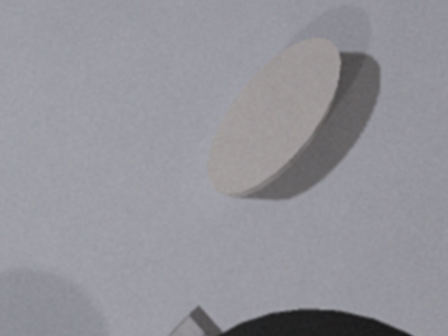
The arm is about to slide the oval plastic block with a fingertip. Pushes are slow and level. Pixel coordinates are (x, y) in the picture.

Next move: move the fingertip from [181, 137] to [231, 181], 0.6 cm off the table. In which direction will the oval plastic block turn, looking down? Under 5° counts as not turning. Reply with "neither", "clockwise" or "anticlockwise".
anticlockwise
